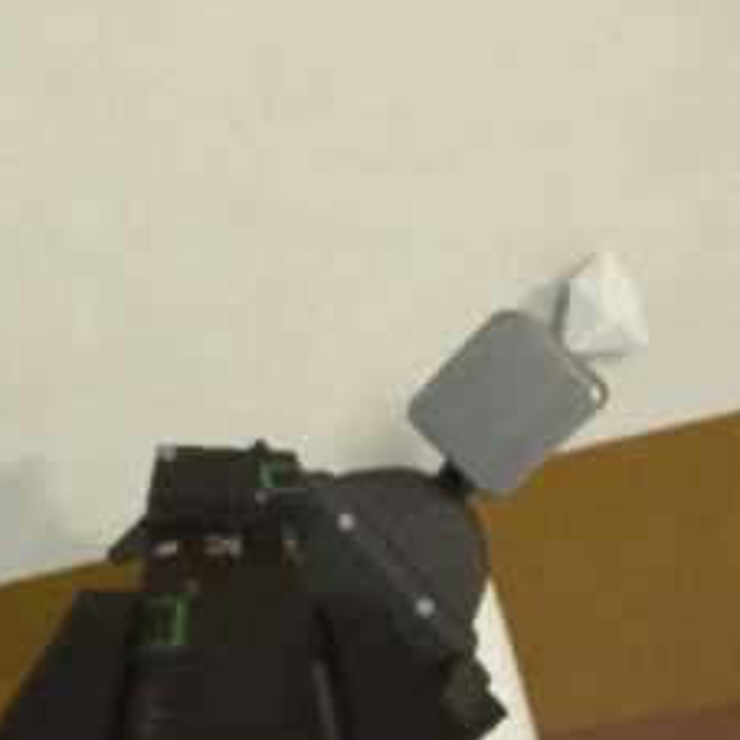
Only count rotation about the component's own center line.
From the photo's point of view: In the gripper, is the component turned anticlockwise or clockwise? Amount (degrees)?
3° clockwise

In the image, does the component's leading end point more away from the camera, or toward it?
Away

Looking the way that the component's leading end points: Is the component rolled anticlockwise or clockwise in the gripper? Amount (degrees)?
3° clockwise
